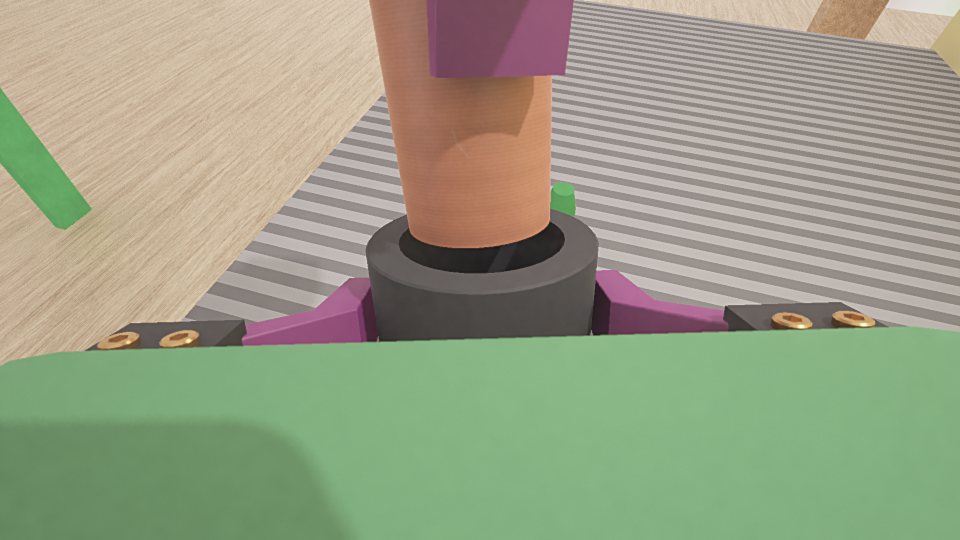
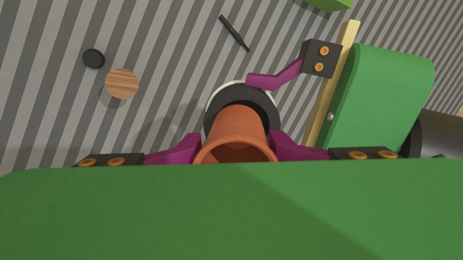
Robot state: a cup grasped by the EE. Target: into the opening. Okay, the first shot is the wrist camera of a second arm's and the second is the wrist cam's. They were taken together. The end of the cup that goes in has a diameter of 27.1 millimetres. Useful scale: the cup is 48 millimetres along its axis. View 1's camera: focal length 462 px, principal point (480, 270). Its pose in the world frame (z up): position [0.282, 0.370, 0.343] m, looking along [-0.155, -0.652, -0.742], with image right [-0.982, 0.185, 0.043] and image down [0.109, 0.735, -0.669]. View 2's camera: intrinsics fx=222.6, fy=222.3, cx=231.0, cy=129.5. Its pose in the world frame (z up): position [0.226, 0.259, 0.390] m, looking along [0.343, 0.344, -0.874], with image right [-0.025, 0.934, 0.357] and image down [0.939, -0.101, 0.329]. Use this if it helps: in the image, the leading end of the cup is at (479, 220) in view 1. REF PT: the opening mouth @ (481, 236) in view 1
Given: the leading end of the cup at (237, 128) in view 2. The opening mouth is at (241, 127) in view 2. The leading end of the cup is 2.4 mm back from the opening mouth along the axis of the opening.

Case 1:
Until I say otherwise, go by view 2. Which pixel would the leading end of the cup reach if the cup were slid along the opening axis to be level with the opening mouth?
(237, 126)
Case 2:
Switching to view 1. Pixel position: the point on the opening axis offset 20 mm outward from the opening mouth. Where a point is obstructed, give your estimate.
(478, 128)
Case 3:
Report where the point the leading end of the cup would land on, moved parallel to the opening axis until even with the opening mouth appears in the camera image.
(479, 231)
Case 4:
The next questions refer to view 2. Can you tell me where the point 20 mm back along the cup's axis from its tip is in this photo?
(237, 143)
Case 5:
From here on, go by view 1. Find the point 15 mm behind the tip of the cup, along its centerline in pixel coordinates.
(473, 141)
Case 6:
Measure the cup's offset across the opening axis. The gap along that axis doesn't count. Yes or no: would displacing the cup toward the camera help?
Yes
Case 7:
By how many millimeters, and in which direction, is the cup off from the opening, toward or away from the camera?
2 mm away from the camera
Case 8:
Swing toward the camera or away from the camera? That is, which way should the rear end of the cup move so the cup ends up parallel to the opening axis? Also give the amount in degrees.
Toward, 1°
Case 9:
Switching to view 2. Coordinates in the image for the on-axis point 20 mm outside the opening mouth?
(242, 140)
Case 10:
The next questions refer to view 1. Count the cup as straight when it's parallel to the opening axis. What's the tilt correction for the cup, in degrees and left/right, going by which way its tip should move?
3° left
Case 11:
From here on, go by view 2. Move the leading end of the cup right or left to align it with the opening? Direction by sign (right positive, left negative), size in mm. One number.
2
